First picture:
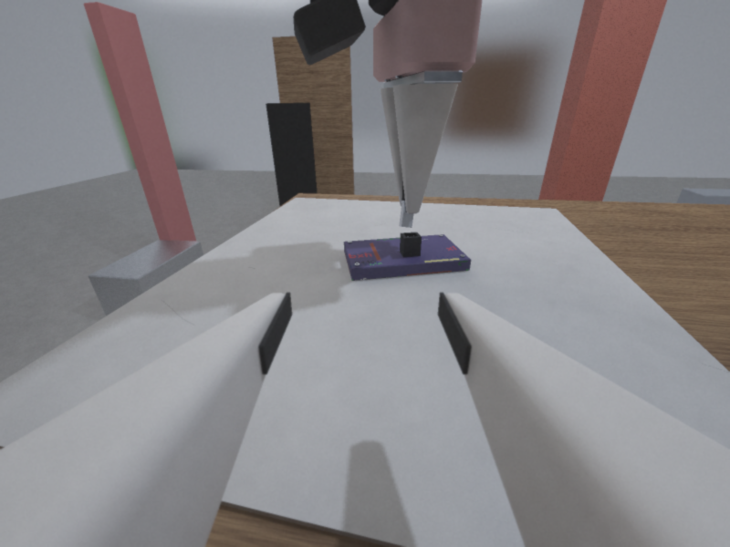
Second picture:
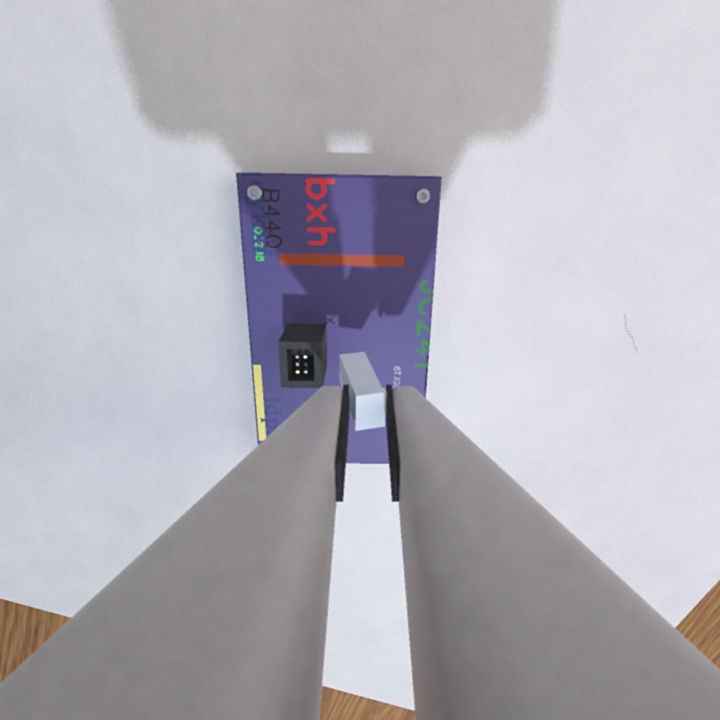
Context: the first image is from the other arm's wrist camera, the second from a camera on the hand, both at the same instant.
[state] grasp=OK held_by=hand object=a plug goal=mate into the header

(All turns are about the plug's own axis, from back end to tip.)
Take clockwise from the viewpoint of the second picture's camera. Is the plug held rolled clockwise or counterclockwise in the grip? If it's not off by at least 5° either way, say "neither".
neither
